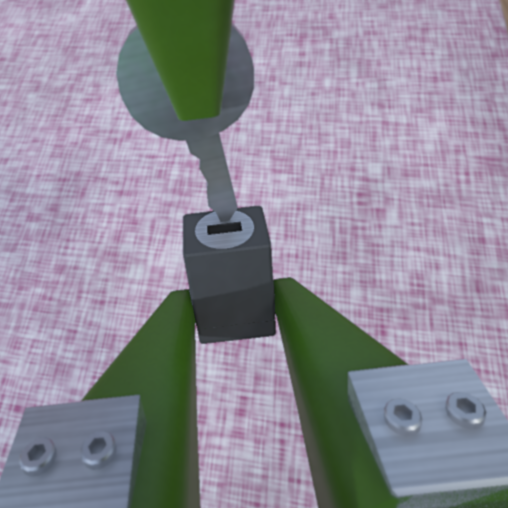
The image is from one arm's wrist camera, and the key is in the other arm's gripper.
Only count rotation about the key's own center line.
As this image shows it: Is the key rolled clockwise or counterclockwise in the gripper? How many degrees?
0°

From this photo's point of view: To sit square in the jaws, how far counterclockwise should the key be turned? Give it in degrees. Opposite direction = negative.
0
